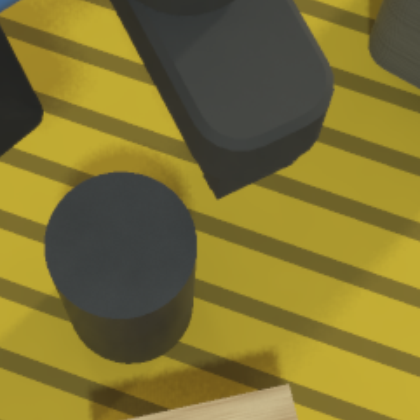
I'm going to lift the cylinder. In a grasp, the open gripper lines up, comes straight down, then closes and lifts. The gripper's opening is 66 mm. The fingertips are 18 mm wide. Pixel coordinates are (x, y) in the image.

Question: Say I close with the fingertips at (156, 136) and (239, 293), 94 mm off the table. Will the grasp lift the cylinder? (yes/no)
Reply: no
